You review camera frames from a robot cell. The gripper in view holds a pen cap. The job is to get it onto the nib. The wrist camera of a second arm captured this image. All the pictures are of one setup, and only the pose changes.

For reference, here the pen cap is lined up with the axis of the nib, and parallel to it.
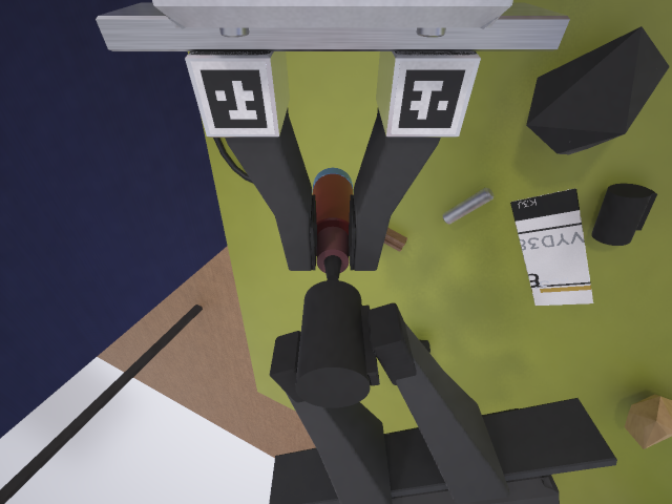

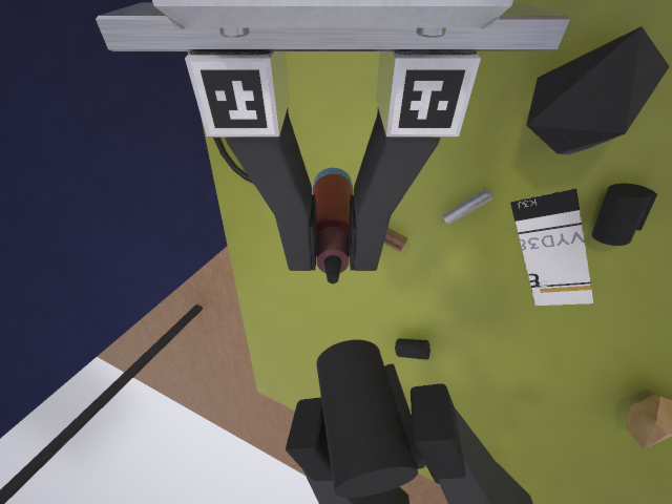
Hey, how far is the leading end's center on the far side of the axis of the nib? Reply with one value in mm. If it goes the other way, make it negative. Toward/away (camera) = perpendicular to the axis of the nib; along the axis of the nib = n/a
5

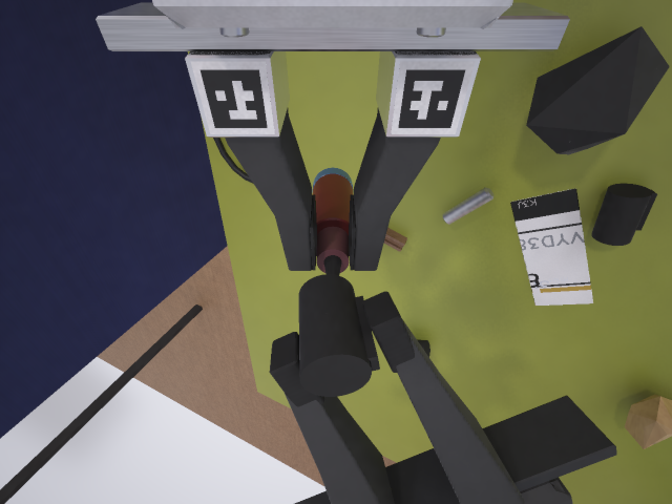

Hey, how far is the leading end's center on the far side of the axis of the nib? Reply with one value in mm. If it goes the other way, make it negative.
1
